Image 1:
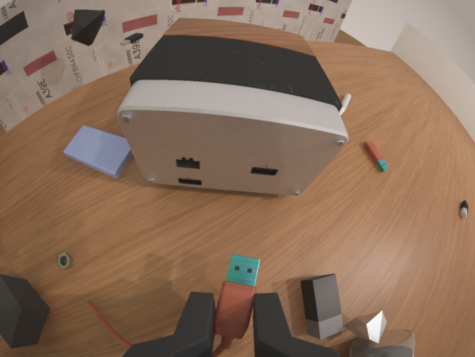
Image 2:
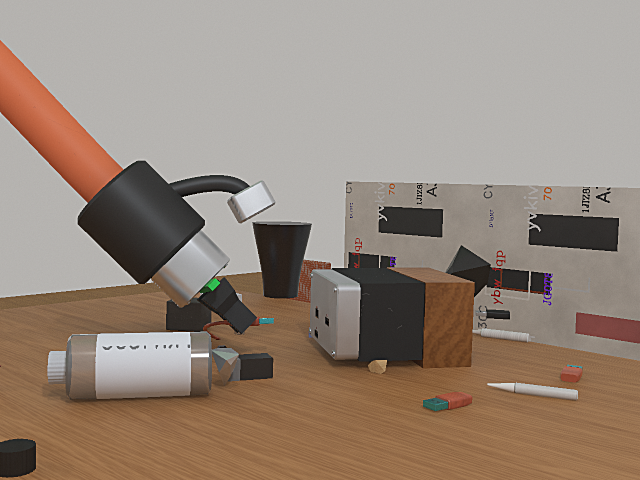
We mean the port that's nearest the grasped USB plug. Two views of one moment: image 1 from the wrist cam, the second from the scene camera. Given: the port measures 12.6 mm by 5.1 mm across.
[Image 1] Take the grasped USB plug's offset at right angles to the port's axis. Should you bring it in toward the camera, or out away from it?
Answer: Out away from it

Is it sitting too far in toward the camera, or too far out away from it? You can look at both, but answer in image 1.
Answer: Too far in toward the camera

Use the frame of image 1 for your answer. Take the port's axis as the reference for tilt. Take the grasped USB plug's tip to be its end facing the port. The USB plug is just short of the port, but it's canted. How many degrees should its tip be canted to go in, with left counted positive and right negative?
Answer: +11.2°

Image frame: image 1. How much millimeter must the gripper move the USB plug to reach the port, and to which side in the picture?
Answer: 9.3 mm to the right

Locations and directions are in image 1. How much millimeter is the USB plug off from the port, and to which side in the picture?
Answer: 9.3 mm to the left
